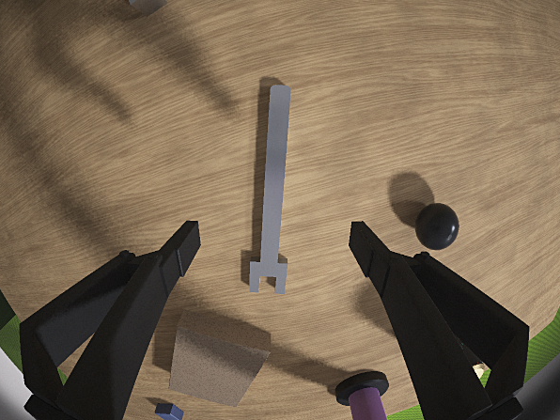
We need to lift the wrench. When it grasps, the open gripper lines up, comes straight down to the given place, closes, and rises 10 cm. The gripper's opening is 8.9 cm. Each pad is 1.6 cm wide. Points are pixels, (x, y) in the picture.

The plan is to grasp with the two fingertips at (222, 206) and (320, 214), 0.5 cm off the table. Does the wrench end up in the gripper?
Yes
